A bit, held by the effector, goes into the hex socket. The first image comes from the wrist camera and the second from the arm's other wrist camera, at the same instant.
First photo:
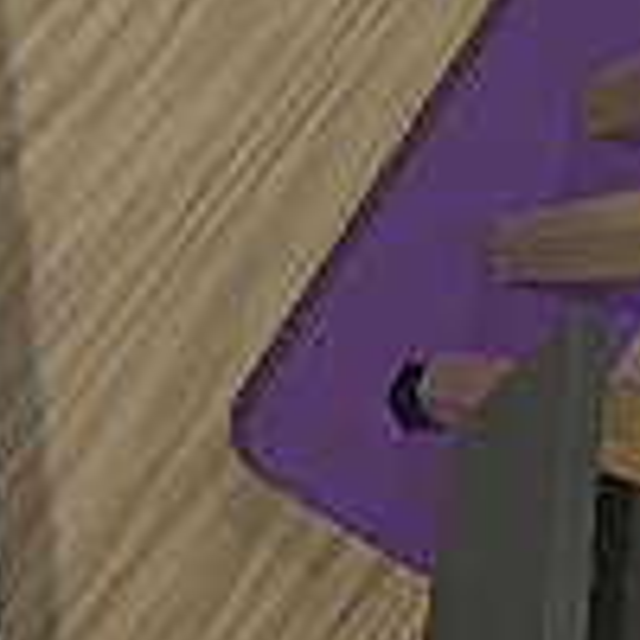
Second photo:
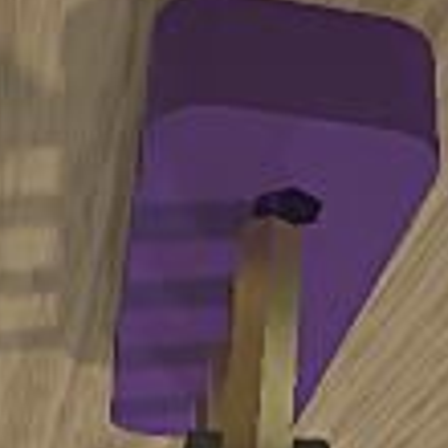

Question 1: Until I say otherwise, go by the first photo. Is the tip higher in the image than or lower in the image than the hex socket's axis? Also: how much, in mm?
1.7 mm higher

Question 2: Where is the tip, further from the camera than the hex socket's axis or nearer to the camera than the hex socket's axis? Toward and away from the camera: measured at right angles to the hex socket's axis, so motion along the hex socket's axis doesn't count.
Further

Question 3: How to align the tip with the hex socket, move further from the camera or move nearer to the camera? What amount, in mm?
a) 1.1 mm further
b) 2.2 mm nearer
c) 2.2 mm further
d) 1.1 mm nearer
b

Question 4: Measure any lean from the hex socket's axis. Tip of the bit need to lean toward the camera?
No

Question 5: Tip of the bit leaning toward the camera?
Yes

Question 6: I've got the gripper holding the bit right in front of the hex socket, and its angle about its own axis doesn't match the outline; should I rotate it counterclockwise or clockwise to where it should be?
Rotate it 8° clockwise.
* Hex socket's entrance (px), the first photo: [424, 398]
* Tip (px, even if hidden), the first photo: [451, 387]
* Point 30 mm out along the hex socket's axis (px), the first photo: [505, 413]
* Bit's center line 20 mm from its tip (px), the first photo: [513, 401]
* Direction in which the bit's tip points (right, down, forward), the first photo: [-0.41, -0.10, 0.91]
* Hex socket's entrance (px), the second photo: [287, 208]
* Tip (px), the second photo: [272, 232]
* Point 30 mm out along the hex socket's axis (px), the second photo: [286, 445]
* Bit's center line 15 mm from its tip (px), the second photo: [264, 345]
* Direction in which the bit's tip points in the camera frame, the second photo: [0.04, -0.94, 0.33]
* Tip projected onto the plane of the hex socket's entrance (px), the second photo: [272, 218]
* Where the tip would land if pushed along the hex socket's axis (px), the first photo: [446, 386]

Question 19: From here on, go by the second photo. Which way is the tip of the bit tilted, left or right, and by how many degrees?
Right, 3 degrees

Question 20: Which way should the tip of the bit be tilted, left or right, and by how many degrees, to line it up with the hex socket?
Left, 3 degrees
